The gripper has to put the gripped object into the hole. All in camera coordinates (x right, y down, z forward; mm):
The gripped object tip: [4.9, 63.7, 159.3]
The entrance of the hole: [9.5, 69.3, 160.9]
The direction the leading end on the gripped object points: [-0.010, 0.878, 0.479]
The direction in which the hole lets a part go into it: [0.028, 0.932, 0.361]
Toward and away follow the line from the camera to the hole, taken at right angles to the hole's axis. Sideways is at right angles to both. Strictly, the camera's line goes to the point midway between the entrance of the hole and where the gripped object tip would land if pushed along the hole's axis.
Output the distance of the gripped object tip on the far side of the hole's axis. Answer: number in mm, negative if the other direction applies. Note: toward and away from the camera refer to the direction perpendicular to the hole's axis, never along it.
0
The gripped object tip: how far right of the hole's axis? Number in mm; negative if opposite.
-4
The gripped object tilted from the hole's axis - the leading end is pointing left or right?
Left
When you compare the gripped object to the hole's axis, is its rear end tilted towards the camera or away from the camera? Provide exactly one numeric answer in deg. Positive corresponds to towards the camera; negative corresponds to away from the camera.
7
